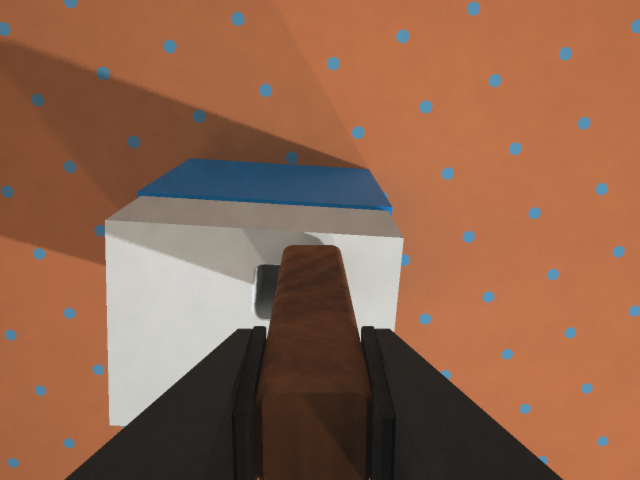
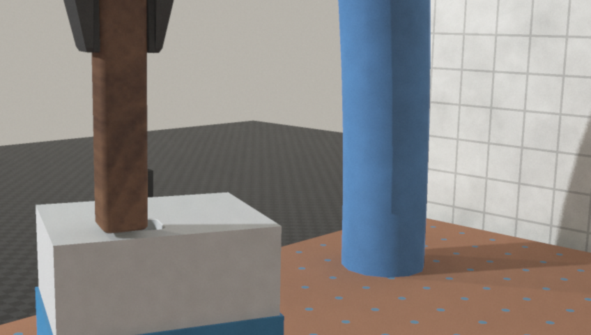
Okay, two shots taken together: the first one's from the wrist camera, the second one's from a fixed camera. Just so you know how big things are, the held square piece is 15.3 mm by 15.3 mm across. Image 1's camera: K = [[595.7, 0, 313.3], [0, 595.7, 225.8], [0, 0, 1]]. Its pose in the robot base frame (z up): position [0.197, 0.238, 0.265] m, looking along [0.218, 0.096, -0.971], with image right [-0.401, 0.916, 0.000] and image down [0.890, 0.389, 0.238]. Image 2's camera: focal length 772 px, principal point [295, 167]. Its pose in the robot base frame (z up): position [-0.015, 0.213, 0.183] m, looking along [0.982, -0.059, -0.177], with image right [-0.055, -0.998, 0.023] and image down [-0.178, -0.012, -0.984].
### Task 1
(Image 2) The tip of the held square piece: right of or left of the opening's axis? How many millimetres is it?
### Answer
6.0 mm left
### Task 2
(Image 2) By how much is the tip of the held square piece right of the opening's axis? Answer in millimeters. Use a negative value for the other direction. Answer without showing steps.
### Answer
-6.0
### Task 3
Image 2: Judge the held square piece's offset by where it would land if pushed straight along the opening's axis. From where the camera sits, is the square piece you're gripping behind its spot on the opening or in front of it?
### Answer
In front
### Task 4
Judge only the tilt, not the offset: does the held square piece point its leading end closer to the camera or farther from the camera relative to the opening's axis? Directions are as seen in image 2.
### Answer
Farther
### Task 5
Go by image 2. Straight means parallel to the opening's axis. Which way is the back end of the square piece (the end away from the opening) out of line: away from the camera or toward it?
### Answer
Toward it
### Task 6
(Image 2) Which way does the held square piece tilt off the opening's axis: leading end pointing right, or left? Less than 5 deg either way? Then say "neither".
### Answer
neither
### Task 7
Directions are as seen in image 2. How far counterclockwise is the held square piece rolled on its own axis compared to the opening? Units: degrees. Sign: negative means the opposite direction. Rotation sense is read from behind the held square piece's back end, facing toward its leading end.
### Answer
+4
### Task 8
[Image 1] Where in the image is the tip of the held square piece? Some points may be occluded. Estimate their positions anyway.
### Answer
[311, 272]
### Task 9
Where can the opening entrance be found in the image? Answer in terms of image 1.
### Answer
[282, 293]
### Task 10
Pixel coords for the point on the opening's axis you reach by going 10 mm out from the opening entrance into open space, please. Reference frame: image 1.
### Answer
[280, 307]
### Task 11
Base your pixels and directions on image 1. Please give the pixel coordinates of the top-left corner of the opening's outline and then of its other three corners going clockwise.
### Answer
[254, 264], [313, 267], [309, 321], [252, 318]
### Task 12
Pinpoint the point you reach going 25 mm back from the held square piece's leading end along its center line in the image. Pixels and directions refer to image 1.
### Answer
[312, 303]
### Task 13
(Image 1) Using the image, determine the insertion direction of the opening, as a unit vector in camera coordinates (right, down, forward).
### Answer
[0.00, -0.24, 0.97]
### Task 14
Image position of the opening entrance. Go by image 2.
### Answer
[139, 225]
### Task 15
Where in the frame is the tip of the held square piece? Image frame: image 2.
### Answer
[121, 226]
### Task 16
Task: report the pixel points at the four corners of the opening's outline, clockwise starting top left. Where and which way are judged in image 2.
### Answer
[112, 221], [155, 218], [166, 228], [121, 232]
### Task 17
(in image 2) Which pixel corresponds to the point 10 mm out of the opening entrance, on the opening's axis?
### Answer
[138, 197]
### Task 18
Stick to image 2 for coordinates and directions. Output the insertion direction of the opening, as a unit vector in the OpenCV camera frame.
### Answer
[-0.02, 0.98, 0.18]
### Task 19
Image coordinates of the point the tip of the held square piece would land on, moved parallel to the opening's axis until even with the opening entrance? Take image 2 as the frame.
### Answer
[121, 231]
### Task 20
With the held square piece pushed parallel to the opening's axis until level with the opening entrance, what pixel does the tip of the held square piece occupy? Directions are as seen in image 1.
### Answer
[312, 270]
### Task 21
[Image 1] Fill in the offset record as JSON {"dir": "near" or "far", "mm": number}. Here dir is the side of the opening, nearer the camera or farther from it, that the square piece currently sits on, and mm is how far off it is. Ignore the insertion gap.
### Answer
{"dir": "near", "mm": 7.1}
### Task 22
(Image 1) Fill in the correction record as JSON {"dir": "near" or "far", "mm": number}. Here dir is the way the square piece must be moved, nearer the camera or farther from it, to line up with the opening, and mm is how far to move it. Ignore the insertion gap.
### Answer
{"dir": "far", "mm": 7.1}
